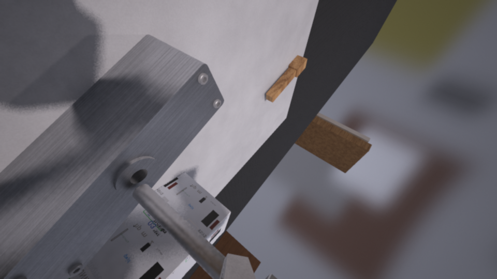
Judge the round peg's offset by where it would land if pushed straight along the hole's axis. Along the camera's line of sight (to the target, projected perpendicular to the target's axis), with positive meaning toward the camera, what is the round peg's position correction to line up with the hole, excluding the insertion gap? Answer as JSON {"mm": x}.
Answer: {"mm": 5.0}
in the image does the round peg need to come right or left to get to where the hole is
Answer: right
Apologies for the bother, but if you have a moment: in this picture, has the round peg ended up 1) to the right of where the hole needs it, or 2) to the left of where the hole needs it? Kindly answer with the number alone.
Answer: 2
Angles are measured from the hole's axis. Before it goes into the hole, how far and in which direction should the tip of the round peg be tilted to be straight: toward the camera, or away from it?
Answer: 2° toward the camera
